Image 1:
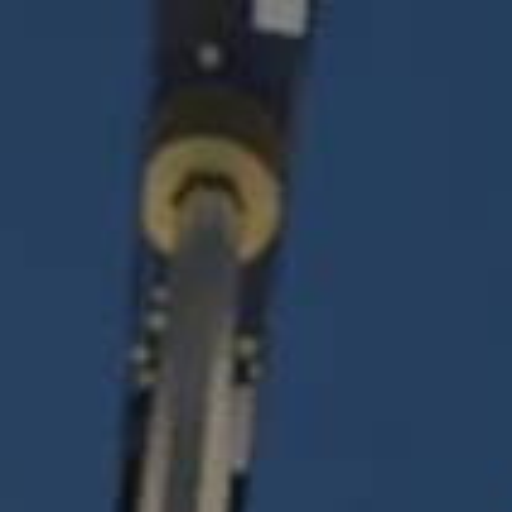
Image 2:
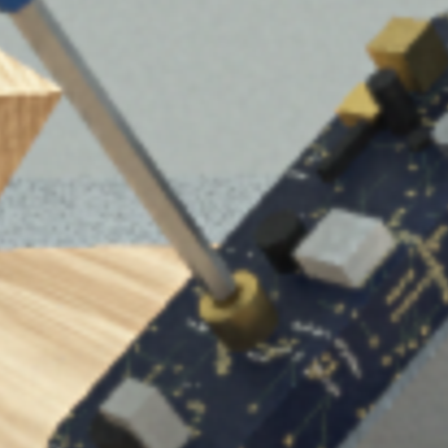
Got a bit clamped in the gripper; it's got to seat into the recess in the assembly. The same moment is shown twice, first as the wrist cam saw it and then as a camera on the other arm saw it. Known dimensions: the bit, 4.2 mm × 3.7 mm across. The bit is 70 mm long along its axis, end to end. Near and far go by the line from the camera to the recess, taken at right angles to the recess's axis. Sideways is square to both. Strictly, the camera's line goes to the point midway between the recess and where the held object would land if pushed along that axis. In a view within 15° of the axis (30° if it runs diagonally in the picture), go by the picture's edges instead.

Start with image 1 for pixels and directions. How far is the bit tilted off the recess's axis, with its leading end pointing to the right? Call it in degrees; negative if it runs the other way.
0
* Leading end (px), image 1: (210, 217)
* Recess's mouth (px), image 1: (208, 203)
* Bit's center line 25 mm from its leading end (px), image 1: (184, 468)
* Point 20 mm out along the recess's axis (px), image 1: (187, 400)
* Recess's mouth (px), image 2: (227, 296)
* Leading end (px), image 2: (223, 291)
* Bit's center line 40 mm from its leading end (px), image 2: (57, 52)
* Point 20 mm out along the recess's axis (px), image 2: (148, 183)
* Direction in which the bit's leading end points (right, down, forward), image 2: [0.48, 0.63, 0.61]
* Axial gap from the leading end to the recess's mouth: 1.1 mm
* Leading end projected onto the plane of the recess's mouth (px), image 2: (228, 297)
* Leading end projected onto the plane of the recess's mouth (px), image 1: (211, 206)
